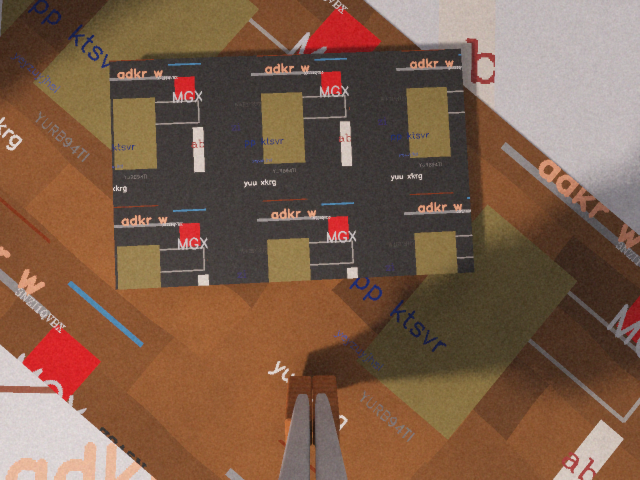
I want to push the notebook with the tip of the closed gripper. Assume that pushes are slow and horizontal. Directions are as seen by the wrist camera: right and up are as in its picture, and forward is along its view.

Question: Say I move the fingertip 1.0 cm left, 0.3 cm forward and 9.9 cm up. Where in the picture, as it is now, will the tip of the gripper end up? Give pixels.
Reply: [288, 141]

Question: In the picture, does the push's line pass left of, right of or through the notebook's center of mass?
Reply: Through it

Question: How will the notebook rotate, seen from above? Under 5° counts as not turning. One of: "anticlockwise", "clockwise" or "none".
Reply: none
